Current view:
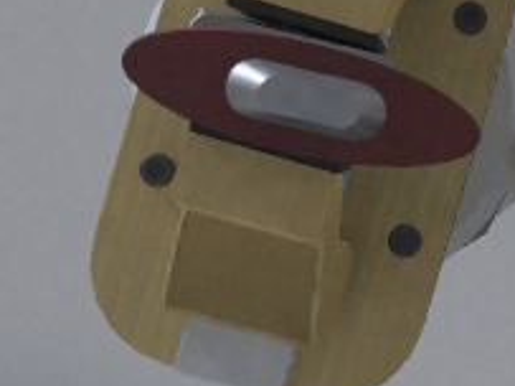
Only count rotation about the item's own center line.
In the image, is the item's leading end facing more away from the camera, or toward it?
toward

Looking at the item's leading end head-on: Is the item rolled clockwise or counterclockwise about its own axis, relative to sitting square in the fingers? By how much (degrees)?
counterclockwise, 3.3 deg

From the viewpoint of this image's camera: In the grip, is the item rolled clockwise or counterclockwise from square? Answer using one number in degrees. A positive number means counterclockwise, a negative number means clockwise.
+3.3
